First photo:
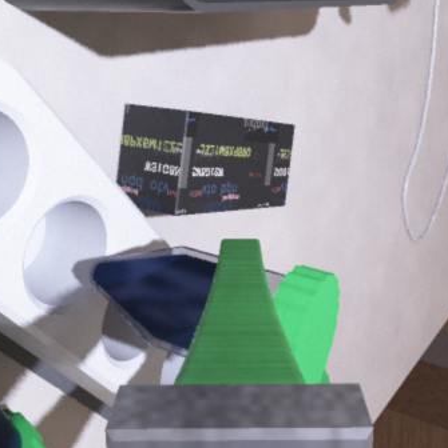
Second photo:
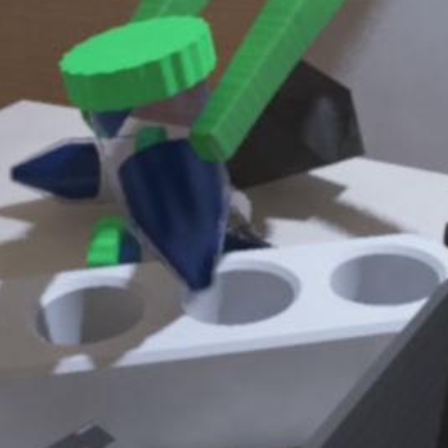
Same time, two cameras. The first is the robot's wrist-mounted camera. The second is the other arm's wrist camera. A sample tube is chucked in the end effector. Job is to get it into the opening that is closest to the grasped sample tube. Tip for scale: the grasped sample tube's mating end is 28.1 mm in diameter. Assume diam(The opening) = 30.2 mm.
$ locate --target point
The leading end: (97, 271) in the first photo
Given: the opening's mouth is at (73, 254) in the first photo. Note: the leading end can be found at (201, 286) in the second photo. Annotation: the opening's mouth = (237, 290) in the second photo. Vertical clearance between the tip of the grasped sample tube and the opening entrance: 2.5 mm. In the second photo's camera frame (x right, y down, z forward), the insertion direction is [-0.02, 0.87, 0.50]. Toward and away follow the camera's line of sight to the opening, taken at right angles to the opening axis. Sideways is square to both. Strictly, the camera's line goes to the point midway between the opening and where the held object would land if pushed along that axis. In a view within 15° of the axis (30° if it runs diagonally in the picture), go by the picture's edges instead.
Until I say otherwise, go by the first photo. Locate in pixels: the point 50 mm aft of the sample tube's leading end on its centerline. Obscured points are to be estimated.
(251, 321)
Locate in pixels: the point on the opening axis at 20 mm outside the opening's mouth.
(125, 270)
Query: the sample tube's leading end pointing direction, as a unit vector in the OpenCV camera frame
[-0.90, -0.18, 0.40]
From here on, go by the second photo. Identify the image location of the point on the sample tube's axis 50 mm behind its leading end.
(151, 113)
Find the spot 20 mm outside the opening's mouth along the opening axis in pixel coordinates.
(231, 222)
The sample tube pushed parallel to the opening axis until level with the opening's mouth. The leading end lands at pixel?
(202, 295)
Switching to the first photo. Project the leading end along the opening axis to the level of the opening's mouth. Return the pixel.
(91, 269)
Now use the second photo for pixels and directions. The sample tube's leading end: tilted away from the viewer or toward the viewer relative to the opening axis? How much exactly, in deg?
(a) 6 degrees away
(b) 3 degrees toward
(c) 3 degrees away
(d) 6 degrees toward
c
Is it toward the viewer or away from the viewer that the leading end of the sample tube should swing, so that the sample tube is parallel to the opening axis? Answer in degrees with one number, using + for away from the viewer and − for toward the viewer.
-3
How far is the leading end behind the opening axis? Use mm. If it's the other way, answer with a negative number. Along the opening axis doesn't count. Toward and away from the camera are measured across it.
-0.4
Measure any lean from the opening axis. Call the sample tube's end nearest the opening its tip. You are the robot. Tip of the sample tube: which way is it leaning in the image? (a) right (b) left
a
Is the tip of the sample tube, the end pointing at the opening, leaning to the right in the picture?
Yes
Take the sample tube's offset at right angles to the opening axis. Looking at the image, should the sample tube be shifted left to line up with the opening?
No
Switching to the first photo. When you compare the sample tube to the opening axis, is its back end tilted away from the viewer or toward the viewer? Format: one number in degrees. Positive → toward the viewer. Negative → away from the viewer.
-9
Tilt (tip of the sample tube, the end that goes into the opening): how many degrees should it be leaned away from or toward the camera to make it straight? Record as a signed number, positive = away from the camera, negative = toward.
9°
